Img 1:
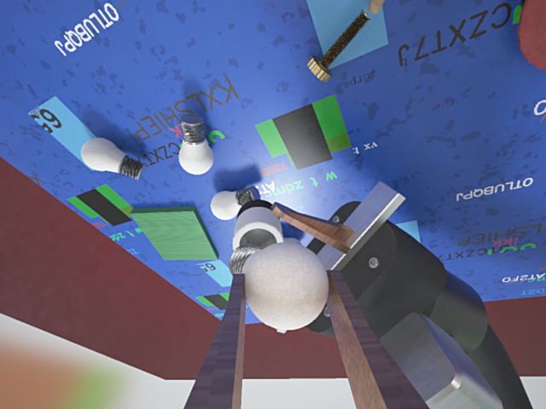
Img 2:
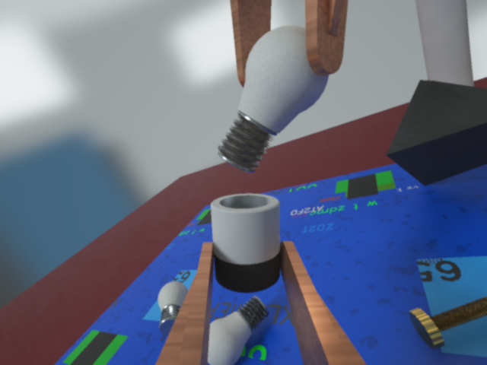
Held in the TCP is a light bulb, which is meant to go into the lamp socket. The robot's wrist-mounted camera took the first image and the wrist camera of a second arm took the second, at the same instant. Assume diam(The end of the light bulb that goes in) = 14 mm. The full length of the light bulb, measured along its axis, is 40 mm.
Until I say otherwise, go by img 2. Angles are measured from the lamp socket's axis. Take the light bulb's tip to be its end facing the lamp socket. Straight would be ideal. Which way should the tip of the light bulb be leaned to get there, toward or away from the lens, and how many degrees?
Toward the lens, 9°
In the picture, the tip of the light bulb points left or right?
left
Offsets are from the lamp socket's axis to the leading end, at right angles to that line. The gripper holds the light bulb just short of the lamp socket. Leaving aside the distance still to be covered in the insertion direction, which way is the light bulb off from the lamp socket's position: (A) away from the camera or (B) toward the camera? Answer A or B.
A
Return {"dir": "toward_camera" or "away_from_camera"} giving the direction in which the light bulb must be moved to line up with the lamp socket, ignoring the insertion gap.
{"dir": "toward_camera"}
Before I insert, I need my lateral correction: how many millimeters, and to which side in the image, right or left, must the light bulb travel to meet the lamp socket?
3 mm, right
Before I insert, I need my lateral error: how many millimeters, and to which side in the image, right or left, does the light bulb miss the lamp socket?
3 mm, left
